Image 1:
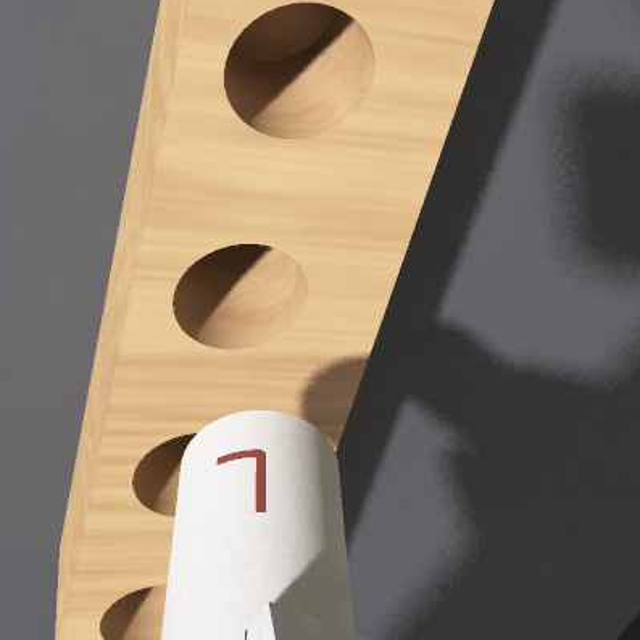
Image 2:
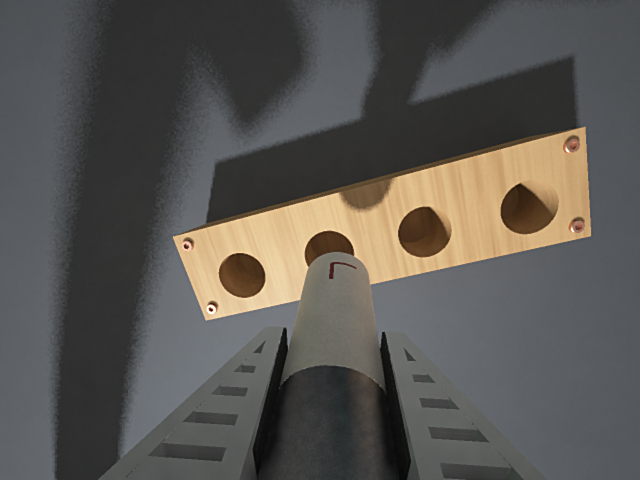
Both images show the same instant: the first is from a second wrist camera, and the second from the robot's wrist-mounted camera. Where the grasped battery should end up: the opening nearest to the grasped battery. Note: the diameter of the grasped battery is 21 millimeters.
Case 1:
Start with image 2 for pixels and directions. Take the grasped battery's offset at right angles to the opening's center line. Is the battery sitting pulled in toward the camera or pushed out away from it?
Pulled in toward the camera, 0.8 mm.
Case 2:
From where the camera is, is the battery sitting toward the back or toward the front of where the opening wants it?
front
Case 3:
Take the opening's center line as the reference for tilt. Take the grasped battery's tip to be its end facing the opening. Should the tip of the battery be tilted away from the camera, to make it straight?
Yes
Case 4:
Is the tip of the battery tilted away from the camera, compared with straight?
No
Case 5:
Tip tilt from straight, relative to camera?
10° toward the camera.
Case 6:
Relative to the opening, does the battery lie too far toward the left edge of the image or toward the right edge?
It lies too far toward the right edge.
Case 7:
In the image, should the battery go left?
Yes
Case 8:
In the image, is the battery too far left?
No
